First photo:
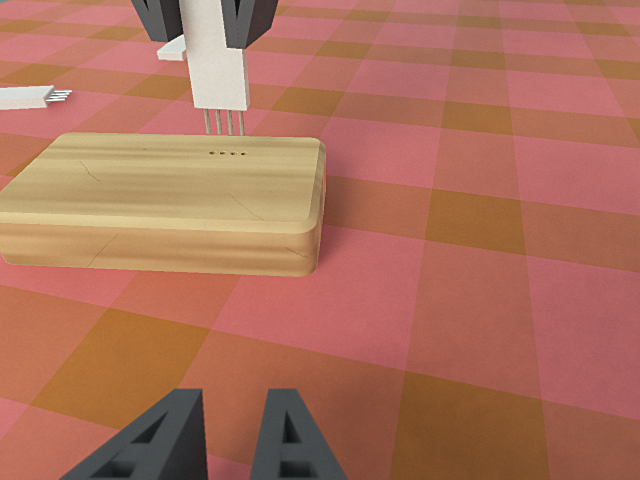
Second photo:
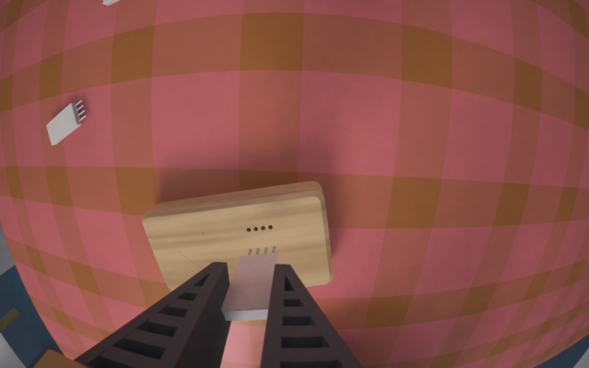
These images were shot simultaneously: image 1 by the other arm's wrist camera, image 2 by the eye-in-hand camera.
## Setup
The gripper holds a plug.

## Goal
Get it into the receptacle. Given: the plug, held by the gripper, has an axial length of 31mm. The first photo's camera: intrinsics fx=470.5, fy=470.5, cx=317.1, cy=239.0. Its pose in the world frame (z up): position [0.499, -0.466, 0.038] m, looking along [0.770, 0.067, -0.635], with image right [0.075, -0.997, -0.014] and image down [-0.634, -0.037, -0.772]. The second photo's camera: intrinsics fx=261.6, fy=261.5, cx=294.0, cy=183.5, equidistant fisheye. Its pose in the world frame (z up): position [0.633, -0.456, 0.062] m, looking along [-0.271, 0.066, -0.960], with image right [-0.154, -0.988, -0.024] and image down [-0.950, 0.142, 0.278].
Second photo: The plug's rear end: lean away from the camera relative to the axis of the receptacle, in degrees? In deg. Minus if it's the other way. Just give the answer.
-2
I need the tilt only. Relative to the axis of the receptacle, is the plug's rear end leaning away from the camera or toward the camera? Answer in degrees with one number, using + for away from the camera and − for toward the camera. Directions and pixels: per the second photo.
-2
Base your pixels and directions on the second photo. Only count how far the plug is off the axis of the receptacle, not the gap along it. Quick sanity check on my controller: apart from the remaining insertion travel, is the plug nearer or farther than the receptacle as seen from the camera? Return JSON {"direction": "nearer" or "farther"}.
{"direction": "farther"}
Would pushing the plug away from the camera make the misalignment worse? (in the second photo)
Yes
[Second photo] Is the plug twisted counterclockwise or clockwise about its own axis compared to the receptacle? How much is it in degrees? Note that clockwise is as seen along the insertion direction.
Clockwise, 1°
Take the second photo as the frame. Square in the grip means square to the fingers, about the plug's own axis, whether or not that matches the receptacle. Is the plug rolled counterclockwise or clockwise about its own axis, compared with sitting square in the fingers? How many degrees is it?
Counterclockwise, 8°
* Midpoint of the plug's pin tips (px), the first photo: (225,133)
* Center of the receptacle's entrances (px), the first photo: (228,152)
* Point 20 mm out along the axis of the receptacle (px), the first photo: (216,69)
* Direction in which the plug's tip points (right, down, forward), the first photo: [-0.02, 0.79, 0.61]
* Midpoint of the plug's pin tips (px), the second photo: (262,248)
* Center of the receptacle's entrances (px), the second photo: (259,228)
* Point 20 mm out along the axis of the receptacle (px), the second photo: (248,260)
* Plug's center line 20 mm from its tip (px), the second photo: (253,286)
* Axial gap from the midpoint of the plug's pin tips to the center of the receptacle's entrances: 7.0 mm
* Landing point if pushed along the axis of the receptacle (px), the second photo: (265,238)
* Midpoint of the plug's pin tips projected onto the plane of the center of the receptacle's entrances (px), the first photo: (229,161)
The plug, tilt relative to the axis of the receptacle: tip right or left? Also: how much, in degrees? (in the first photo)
Left, 2°
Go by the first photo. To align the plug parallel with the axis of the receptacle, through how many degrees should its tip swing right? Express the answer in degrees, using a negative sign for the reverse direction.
+2
